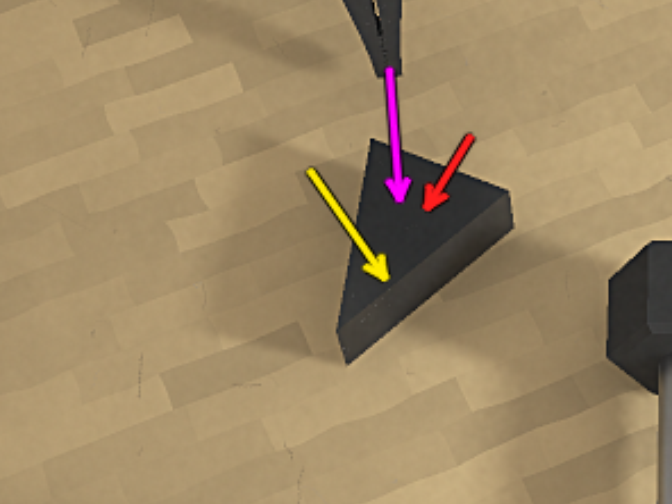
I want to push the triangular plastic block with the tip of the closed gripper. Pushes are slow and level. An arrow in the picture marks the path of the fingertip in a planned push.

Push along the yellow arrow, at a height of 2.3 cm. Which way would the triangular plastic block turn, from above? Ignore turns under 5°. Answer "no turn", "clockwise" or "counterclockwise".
counterclockwise
